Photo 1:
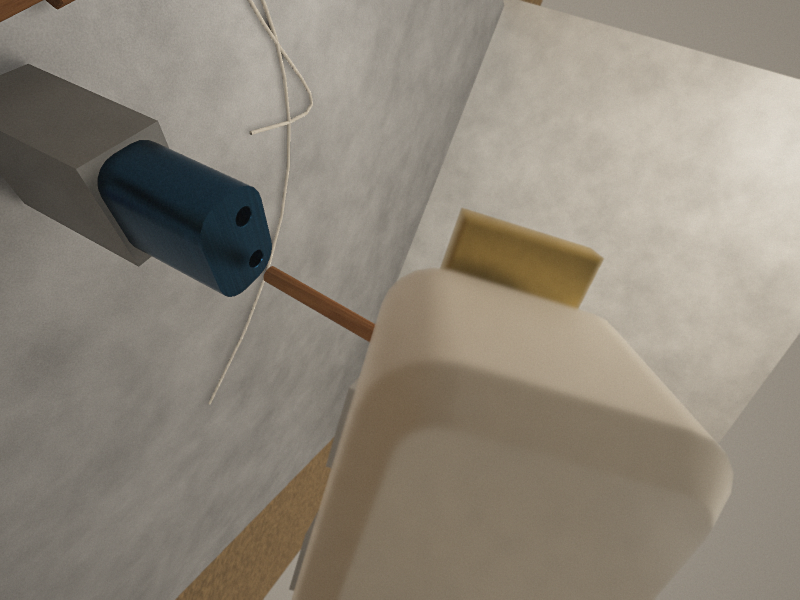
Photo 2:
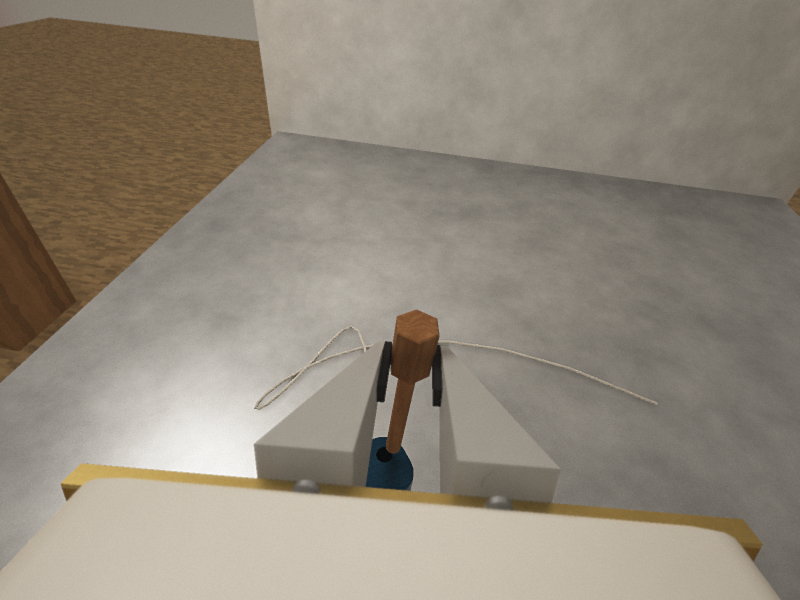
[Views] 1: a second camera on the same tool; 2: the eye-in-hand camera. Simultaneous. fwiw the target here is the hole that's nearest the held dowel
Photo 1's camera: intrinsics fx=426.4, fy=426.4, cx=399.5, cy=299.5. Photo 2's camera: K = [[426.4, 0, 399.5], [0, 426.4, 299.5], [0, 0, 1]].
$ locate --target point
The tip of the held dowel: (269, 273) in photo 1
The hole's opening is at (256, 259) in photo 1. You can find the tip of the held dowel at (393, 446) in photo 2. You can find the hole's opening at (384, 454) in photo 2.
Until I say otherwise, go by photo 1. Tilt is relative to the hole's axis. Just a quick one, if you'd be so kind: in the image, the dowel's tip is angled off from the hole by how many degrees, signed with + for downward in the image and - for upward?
-3°

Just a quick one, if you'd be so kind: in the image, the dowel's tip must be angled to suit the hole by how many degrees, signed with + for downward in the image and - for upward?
+3°

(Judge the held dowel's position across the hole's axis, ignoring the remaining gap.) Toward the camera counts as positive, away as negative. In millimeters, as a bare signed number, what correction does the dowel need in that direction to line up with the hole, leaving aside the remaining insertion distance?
2.2

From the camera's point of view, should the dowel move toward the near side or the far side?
Toward the near side.

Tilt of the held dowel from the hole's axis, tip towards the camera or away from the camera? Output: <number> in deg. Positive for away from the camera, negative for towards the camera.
-1
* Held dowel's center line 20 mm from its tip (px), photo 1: (313, 299)
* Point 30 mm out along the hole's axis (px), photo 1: (324, 293)
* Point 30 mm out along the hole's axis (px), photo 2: (387, 416)
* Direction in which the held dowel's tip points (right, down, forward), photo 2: [-0.11, 0.74, 0.67]
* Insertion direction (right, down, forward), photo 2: [-0.06, 0.74, 0.67]
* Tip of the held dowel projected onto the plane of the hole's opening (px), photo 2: (392, 453)
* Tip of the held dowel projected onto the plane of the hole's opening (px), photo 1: (255, 266)

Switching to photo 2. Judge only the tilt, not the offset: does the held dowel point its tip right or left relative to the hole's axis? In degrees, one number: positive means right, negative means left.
-3

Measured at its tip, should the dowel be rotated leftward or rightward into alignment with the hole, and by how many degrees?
Rightward, 3°
